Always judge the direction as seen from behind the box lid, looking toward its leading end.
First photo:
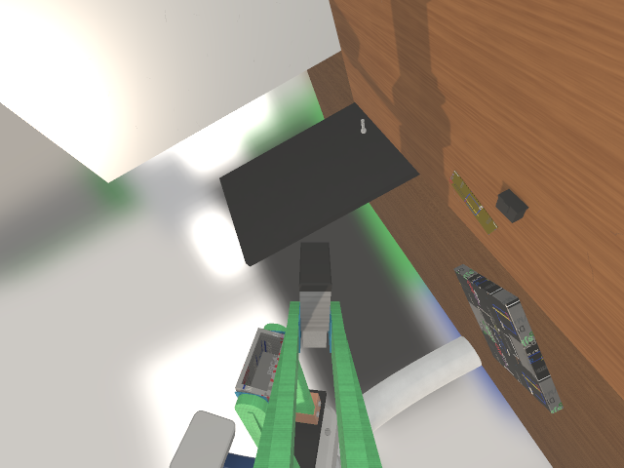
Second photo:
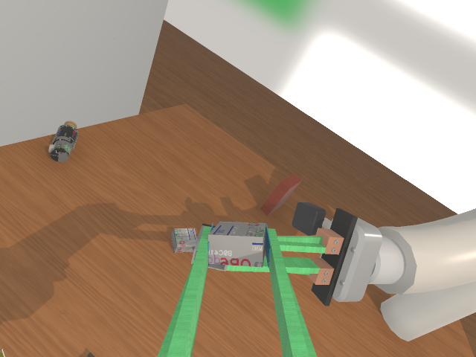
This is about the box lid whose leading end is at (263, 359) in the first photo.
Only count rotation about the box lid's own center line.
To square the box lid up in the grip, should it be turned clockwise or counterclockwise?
Clockwise
